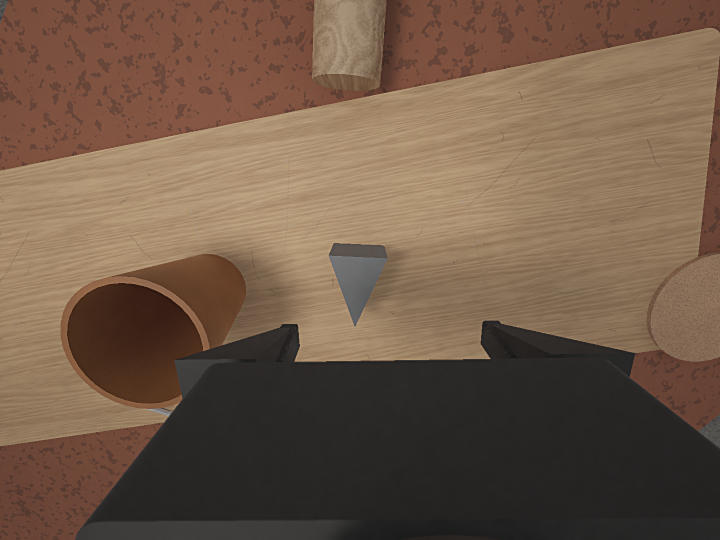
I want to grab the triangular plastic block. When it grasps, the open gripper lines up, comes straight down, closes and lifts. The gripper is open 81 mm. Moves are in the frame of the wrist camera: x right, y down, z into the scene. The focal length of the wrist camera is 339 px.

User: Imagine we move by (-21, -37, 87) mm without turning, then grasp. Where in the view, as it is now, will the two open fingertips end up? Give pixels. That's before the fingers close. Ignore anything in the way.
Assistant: (291, 258) and (406, 256)

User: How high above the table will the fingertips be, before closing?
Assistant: 18 mm

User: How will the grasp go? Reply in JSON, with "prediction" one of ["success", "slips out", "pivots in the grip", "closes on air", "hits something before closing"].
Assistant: {"prediction": "success"}

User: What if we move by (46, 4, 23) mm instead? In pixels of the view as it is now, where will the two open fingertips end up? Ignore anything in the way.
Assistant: (395, 333) and (553, 331)

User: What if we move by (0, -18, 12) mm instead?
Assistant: (303, 294) and (472, 291)

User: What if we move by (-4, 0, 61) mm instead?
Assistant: (309, 316) and (439, 314)

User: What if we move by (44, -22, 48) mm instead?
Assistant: (387, 283) and (526, 280)
